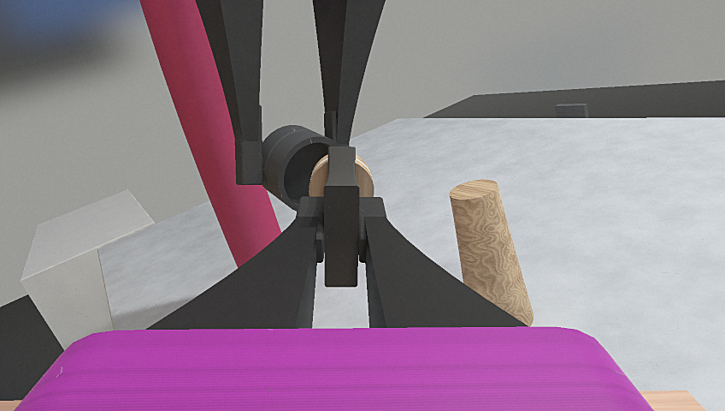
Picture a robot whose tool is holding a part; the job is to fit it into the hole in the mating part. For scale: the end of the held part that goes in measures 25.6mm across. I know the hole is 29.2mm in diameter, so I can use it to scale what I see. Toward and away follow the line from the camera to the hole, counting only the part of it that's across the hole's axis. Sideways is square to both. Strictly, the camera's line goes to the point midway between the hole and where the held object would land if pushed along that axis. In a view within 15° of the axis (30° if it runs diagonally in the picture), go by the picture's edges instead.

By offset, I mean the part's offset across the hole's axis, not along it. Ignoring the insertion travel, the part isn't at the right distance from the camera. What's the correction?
Bring it closer to the camera.
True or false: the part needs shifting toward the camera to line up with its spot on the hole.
True
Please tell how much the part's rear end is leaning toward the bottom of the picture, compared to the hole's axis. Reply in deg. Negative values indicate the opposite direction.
+17
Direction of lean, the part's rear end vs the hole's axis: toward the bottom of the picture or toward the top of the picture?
down
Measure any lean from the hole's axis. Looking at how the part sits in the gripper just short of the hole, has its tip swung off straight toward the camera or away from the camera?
Its tip has swung 29° away from the camera.
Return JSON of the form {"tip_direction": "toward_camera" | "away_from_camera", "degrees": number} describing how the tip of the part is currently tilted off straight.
{"tip_direction": "away_from_camera", "degrees": 29}
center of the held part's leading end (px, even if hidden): (341, 180)
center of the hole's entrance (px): (314, 175)
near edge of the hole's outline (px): (289, 161)
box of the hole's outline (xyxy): [283, 142, 342, 207]
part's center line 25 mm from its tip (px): (341, 202)
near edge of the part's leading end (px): (319, 162)
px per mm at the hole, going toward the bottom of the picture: 2.3
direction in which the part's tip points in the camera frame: [-0.04, -0.38, 0.92]
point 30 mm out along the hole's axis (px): (354, 199)
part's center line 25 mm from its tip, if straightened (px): (377, 200)
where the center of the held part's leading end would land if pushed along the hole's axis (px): (328, 172)
